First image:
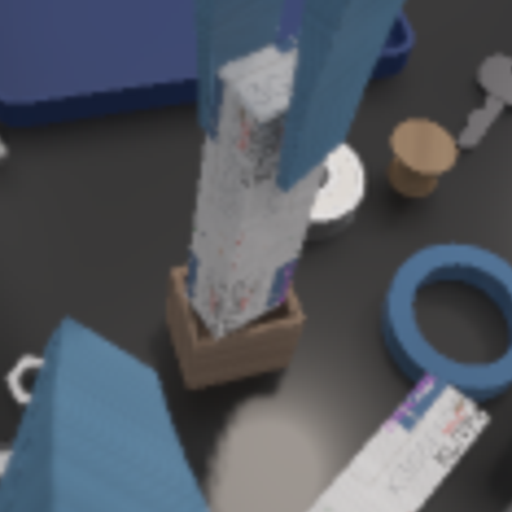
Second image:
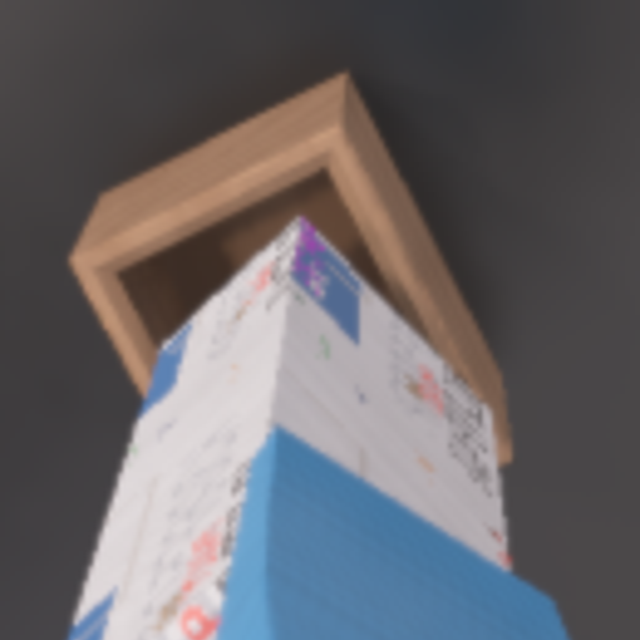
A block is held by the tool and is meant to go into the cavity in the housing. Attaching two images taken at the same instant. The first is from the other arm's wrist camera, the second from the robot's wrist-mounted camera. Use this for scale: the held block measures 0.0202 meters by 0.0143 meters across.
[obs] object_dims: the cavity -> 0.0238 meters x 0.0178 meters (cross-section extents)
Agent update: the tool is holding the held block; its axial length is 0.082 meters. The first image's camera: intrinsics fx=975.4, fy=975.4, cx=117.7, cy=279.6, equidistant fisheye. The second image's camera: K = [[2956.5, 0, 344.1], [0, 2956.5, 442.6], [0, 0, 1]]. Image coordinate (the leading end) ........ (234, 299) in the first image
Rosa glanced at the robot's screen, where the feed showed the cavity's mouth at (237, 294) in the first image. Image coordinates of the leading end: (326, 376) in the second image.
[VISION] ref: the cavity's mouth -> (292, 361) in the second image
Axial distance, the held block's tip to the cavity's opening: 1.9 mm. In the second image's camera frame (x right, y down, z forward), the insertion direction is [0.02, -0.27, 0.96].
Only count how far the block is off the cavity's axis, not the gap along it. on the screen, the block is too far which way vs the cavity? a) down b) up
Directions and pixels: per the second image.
a

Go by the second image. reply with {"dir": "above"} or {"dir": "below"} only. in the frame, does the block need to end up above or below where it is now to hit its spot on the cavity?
{"dir": "above"}

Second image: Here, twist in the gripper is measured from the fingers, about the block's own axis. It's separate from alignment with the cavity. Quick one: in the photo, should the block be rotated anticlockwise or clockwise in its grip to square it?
It should be rotated anticlockwise in its grip.

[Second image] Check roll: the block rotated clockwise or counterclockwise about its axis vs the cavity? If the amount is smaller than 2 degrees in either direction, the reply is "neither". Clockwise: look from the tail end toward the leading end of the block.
Counterclockwise

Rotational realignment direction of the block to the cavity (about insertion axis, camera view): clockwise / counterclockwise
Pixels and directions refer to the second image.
clockwise
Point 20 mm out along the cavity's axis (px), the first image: (247, 252)
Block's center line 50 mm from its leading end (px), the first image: (261, 179)
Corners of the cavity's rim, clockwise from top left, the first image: (182, 274), (270, 255), (293, 314), (202, 335)
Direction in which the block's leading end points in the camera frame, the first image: [-0.01, 0.50, 0.86]
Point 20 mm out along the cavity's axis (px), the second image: (282, 432)
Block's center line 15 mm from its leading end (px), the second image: (321, 429)
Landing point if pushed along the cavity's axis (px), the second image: (327, 370)
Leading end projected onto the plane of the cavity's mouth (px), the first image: (233, 303)
